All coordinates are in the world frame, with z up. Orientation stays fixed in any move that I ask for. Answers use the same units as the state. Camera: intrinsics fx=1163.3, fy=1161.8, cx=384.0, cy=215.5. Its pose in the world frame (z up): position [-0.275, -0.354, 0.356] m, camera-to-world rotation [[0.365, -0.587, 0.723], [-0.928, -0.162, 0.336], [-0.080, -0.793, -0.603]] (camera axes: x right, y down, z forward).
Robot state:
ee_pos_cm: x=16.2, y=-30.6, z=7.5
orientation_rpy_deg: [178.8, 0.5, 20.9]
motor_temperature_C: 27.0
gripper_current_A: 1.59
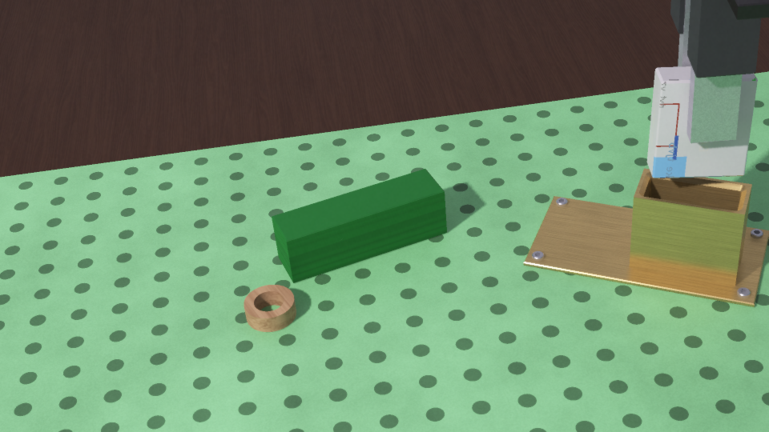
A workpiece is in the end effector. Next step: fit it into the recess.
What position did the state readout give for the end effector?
x=16.2, y=-30.6, z=7.5
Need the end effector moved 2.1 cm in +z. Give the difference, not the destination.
x=0.0, y=0.0, z=2.1
